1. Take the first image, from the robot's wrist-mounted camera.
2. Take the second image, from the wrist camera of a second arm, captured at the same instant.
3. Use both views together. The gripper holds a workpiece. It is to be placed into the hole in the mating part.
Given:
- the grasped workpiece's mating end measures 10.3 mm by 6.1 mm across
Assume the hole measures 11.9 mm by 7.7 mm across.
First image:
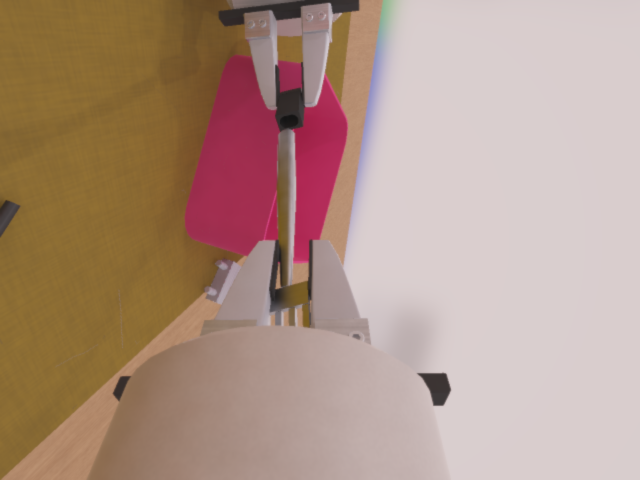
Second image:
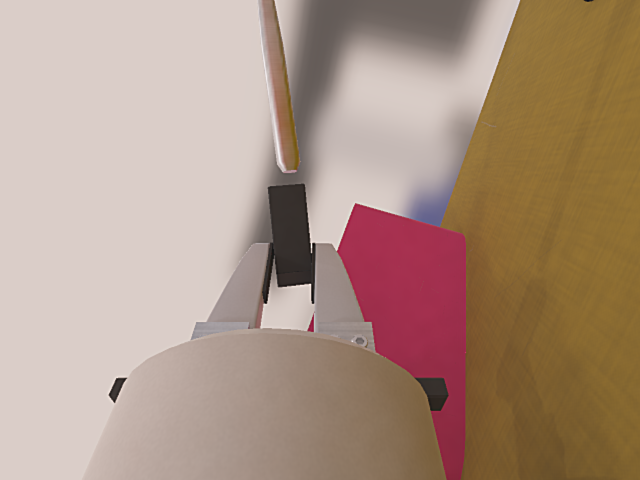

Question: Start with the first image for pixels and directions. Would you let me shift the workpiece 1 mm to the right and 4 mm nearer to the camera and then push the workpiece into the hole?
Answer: Not yet. Tilt the workpiece's rear end 5° to the left and 5° nearer to the camera, pivoting on its leading end. Roll it 7° clockwise, as seen from its rear end. Then make that move, and push it straight in.
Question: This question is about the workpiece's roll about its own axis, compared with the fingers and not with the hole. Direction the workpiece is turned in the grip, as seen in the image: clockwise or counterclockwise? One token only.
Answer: counterclockwise
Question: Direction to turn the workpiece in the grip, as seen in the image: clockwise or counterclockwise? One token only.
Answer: clockwise
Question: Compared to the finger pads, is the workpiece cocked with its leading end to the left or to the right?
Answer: Left
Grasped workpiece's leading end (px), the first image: [286, 131]
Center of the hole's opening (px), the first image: [289, 121]
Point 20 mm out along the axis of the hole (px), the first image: [287, 135]
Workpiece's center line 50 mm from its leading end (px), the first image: [286, 182]
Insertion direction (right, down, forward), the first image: [0.00, -0.66, 0.75]
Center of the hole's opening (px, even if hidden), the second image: [286, 186]
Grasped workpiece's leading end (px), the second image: [290, 171]
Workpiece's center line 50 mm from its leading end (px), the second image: [274, 64]
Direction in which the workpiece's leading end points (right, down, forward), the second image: [0.14, 0.98, -0.09]
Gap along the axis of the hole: 7 mm
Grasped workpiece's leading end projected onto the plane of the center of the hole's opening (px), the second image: [291, 187]
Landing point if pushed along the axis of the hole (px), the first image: [286, 127]
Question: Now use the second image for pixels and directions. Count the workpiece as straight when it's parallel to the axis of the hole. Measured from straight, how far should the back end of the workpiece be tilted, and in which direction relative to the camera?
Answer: 6°, toward the camera
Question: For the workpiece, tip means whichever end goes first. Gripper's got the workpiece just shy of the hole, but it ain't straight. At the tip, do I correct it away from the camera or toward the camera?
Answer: Away
